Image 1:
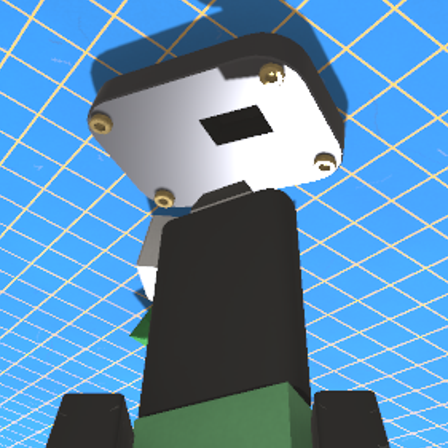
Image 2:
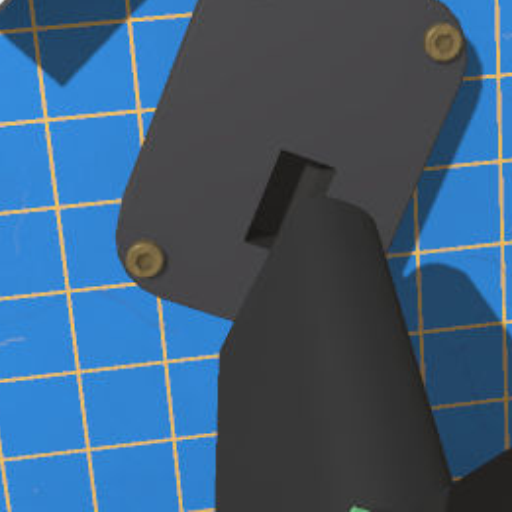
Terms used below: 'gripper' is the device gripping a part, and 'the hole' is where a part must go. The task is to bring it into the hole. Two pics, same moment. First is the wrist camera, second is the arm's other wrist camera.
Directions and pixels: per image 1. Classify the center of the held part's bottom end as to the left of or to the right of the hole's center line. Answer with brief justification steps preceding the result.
Tip at (228, 194), hole at (236, 125)
Gap along the axis ≈ 17.9 mm
Pushed straight in, it lands at (243, 132)
Its miss has a component of 8.6 px to the right
Scale that way ≈ 4.52 px/mm
Offset = 8.6 / 4.52 = 1.9 mm
=> Right
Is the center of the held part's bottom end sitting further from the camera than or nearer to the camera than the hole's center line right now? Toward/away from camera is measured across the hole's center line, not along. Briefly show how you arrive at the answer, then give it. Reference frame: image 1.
Image 1: tip at (228, 194), hole at (236, 125)
Image 2: tip at (291, 261), hole at (290, 205)
Let g be the gap along the axis, d the offset away from image 1's camera, and s the offset to the right in image 1
s ≈ 1.9 mm
In image 1 it looks 13.8 mm out along the axis: 0.72 g + 0.7 d - 0.01 s = 13.8
In image 2 it looks 6.3 mm out along the axis: 0.4 g - 0.9 d + 0.19 s = 6.3
Solving: g = 17.9 mm, d = 1.3 mm
=> Further
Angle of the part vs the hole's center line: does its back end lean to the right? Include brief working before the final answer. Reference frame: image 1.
Tip at (228, 194)
30 mm back along its center line: (225, 328)
If it were straight, that would be at (196, 332)
The difference has a component of 26.5 px to the right
At about 6.0 px/mm, that's 26.5 / 6.0 = 4.4 mm
Its back end leans asin(4.4 / 30) = 8° that way, so its tip points to the left
=> Yes
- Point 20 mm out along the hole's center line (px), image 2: (314, 270)
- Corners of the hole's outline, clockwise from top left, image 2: (281, 149), (337, 168), (298, 260), (243, 241)
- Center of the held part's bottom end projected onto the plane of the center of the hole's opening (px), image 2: (273, 204)
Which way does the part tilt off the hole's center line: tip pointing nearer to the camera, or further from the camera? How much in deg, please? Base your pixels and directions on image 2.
Nearer, 7°
